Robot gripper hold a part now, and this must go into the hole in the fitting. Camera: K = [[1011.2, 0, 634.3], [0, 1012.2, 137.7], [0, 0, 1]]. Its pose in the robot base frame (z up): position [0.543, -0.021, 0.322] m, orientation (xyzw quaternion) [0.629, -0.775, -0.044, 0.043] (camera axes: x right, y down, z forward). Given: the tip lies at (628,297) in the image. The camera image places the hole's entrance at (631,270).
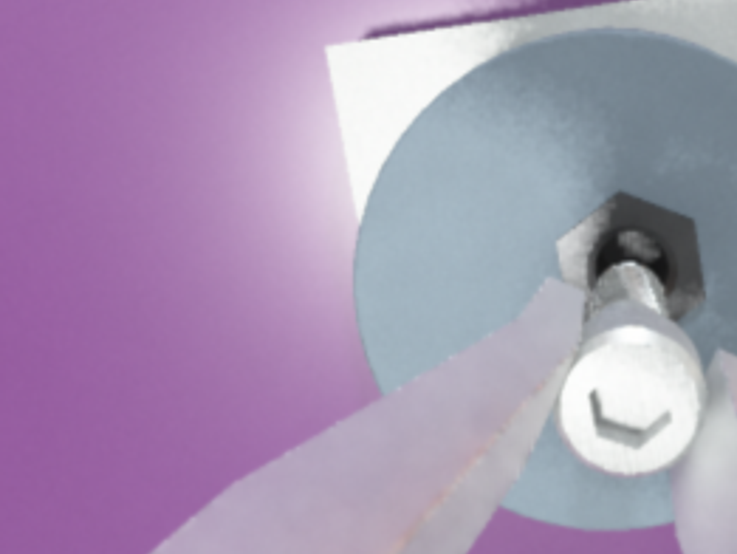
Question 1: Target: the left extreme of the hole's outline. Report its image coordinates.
(594,270)

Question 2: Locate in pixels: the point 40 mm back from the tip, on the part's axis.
(629,387)

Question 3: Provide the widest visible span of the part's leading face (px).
70 px

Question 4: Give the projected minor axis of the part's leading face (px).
68 px

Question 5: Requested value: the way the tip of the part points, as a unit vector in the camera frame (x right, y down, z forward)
[-0.01, -0.12, 0.99]

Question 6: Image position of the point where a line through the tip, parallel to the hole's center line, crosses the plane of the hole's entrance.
(627,273)

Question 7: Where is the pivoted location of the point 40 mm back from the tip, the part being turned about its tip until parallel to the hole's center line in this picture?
(629,387)

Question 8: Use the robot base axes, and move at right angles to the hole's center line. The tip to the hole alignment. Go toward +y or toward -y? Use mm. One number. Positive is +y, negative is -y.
-1

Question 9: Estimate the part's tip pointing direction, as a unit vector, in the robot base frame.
[0.00, 0.00, -1.00]

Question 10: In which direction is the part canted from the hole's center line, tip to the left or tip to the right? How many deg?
0°

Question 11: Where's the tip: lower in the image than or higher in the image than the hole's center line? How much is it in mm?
lower, 1 mm

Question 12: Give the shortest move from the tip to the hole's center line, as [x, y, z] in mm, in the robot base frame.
[0.4, -0.8, 0.0]
